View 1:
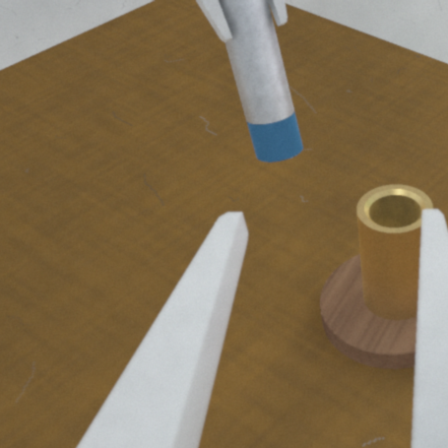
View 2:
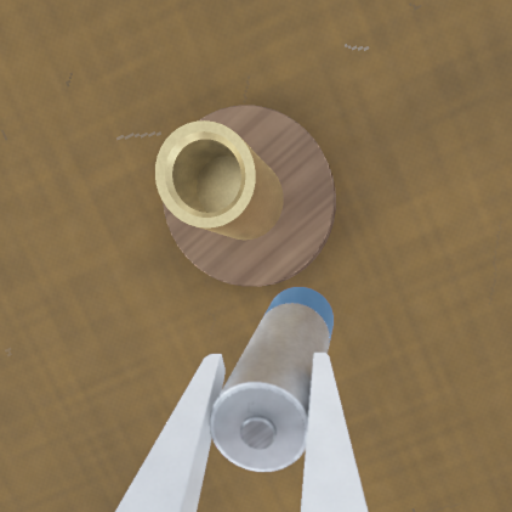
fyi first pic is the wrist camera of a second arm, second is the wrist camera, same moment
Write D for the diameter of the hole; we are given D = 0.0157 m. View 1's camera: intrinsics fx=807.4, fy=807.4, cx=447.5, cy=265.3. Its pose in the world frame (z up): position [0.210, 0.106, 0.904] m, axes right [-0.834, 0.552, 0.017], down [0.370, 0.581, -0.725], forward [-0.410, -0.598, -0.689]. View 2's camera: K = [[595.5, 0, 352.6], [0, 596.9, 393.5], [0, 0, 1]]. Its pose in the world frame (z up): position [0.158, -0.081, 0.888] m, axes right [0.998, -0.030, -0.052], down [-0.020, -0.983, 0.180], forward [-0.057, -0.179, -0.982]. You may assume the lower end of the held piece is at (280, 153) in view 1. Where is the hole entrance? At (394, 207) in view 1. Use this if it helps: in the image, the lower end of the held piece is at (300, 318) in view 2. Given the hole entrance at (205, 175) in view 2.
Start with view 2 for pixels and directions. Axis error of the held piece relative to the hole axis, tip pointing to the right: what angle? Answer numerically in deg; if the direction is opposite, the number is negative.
-1

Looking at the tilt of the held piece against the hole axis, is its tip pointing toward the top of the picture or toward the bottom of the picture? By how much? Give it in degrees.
15 degrees up

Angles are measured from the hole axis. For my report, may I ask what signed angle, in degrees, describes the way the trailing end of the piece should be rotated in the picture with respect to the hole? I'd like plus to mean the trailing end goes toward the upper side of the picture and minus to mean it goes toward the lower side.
+15°

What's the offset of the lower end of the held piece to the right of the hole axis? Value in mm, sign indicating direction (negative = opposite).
+22.2

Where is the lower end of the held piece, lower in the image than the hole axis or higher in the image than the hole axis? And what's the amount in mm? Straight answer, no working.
31.2 mm lower

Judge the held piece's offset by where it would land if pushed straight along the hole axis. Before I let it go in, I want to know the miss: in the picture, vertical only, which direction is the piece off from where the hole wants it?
Down
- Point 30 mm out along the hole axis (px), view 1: (391, 122)
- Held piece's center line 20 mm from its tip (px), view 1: (263, 89)
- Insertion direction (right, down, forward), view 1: [-0.02, 0.72, 0.69]
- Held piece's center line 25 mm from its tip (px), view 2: (284, 362)
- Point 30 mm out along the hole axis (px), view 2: (153, 143)
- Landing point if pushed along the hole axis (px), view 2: (306, 316)
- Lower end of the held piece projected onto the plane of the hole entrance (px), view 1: (283, 176)

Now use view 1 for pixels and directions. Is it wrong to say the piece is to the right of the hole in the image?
Yes
